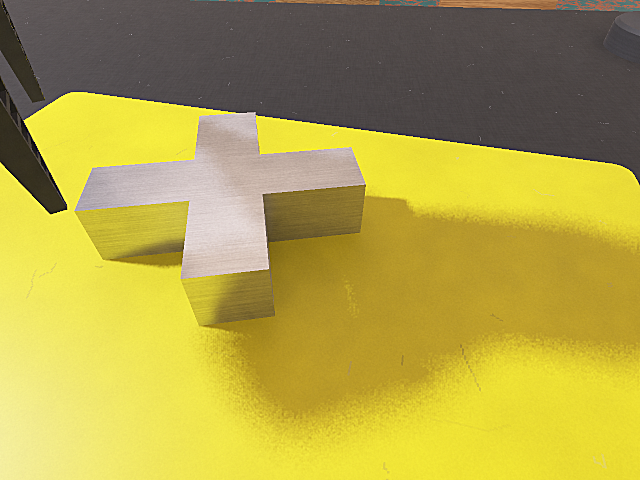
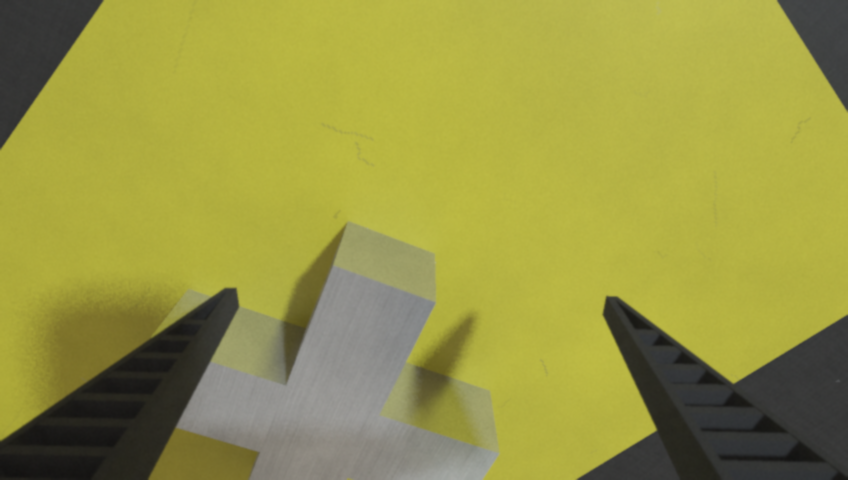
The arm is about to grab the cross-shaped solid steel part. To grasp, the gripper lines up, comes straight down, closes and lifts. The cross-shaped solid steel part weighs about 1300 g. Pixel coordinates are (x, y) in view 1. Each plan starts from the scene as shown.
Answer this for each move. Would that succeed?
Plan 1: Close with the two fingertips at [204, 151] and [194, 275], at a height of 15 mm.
No.
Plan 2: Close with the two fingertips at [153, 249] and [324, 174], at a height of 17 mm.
No.
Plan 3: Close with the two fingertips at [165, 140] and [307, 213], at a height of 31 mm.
No.
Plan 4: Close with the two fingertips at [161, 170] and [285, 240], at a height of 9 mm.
Yes.
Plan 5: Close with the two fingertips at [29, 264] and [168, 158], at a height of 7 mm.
No.
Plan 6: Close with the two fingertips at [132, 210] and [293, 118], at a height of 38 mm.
No.
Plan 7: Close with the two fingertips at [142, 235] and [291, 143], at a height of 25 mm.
Yes.
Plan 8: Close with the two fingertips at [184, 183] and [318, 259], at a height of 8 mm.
Yes.
